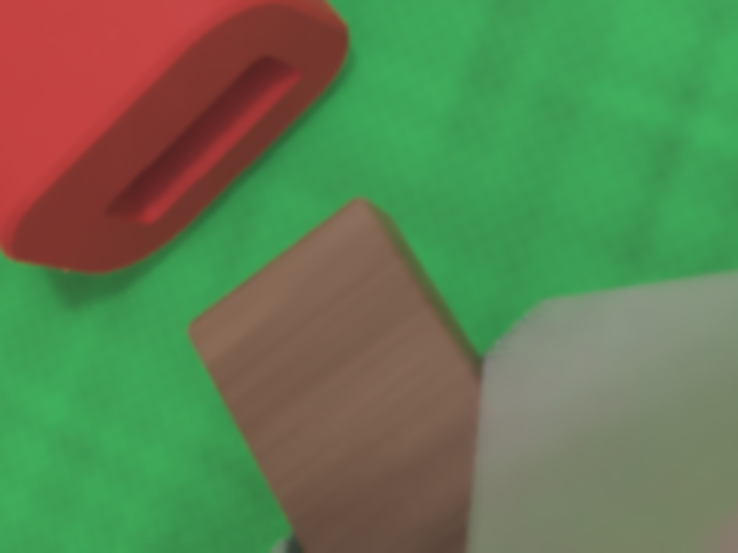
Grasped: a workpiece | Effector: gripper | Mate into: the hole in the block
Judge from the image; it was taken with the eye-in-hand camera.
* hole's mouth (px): (204, 141)
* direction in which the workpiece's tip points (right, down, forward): [-0.48, -0.68, 0.56]
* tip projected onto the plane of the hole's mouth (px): (198, 147)
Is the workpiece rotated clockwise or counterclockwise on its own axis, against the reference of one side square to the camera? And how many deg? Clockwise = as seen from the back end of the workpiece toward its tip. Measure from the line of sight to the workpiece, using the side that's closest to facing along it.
12.7 deg counterclockwise
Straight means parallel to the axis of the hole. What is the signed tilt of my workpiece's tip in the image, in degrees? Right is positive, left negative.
5.5°
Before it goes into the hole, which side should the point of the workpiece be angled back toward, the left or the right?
It should be angled back toward the left.
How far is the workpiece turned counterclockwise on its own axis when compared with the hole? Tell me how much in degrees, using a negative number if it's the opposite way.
-7.0
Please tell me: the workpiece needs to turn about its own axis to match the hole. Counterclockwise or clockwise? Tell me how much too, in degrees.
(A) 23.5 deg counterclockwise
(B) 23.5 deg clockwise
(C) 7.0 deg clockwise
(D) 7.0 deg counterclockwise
D
